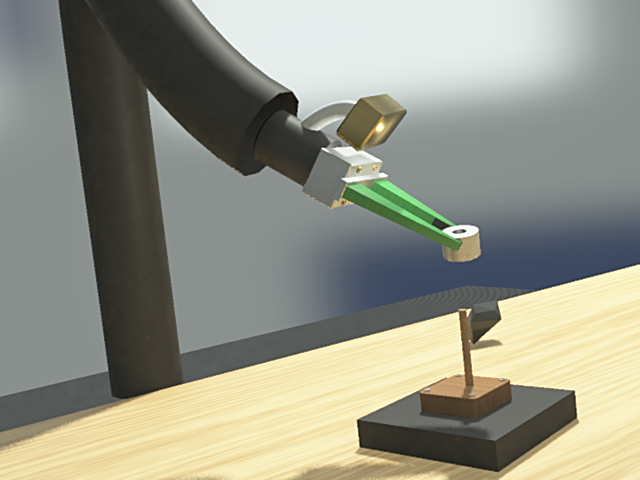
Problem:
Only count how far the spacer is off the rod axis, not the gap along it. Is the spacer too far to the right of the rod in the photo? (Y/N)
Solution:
Y
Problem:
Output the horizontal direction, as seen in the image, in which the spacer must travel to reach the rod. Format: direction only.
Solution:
left
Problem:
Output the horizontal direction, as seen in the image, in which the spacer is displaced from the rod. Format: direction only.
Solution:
right
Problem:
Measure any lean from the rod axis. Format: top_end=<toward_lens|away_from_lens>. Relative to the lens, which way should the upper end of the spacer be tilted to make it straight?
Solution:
top_end=away_from_lens
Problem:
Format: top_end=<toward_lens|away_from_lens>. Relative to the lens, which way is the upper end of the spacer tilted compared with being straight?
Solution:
top_end=toward_lens
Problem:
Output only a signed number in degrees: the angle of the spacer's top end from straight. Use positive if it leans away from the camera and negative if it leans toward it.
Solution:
-13.7
